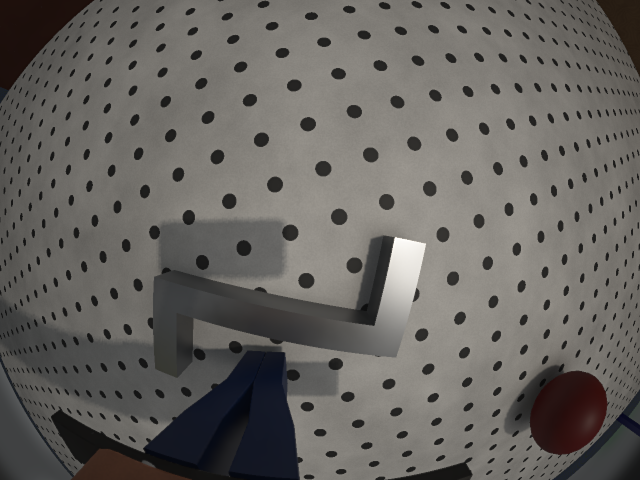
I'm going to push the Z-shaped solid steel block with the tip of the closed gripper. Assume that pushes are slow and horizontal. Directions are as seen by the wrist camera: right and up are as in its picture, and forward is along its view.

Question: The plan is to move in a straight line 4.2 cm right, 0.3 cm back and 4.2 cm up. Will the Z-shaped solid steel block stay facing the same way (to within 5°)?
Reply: No.
